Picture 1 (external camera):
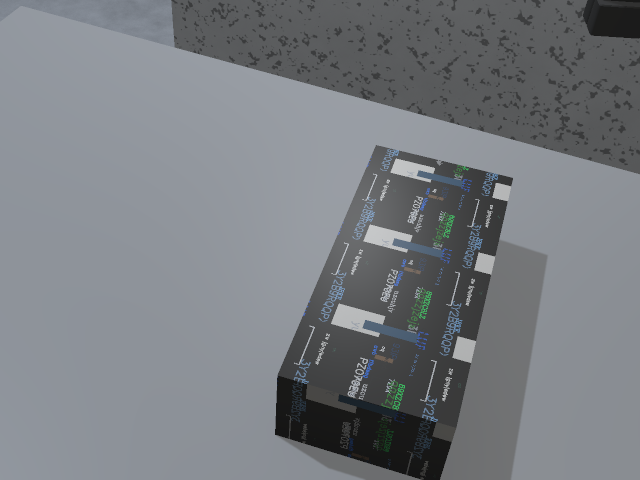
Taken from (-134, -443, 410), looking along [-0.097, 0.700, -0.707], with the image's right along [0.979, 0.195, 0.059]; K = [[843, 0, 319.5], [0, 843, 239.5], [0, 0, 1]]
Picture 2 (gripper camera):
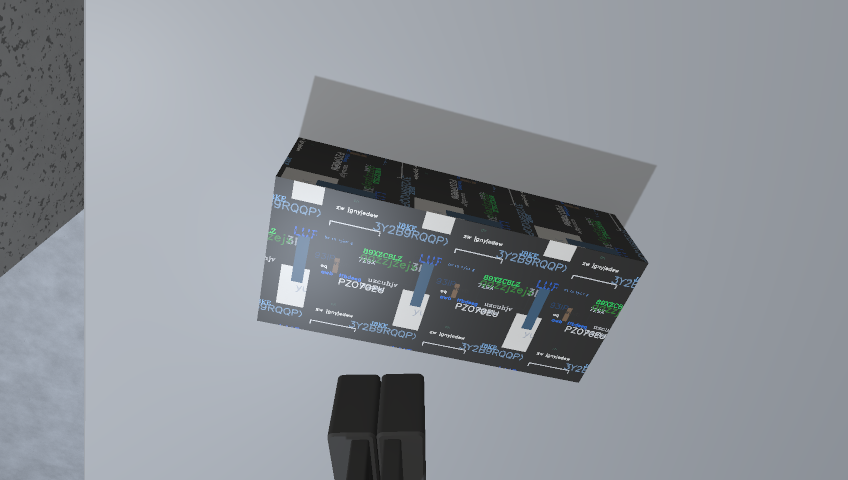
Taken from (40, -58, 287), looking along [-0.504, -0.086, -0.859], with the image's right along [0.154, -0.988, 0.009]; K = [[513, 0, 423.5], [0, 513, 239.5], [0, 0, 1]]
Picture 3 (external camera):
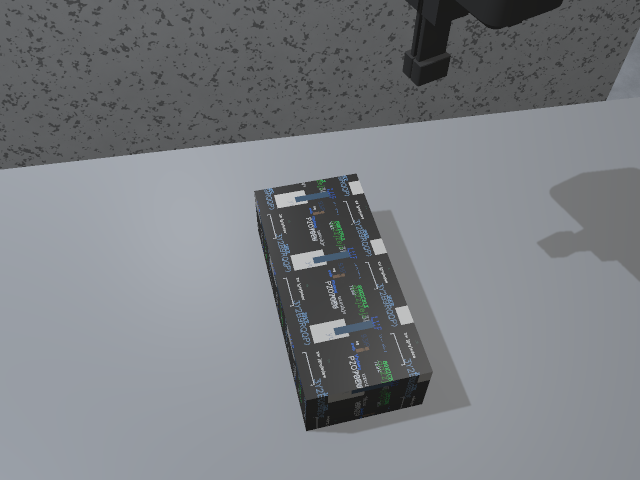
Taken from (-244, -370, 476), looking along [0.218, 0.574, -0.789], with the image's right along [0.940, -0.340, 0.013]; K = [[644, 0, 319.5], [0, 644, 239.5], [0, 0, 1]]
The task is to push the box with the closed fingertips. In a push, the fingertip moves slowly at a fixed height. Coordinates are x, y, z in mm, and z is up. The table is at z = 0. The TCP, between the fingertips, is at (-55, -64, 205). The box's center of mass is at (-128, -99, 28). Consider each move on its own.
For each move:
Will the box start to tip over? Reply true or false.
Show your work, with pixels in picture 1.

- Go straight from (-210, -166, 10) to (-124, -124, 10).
Center of mass: (403, 296)
Path: (244, 375) to (401, 348)
The push is 10 mm up, and the edge of the base is 54 mm past the center of mass.
Tipping takes table friction over about 5.4, and most tables have less.
Answer: false

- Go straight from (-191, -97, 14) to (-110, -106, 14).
Center of mass: (403, 296)
Path: (302, 289) to (428, 324)
The push is 14 mm up, and the edge of the base is 47 mm past the center of mass.
Tipping takes table friction over about 3.4, and most tables have less.
Answer: false
